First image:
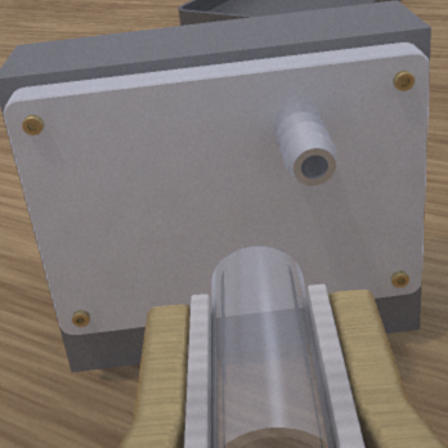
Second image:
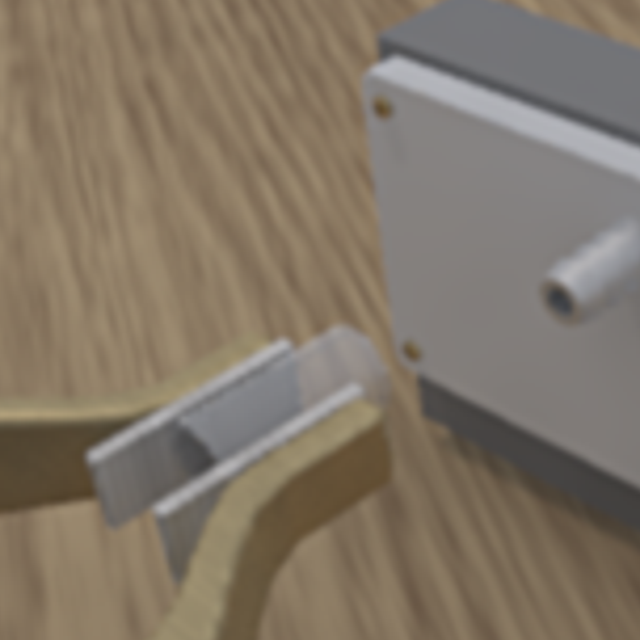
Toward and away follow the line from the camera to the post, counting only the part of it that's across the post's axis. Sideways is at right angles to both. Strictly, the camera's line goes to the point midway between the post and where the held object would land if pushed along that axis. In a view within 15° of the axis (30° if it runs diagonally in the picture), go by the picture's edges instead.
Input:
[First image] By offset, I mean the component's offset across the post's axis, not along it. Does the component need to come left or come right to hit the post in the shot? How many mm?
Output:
Right, 13.6 mm

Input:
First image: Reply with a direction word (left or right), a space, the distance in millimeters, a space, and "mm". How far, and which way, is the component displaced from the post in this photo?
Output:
left 13.6 mm

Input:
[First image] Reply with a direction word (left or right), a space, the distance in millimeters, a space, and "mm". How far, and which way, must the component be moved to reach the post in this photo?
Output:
right 13.6 mm

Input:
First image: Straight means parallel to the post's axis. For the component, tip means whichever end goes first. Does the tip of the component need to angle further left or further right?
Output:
Further left
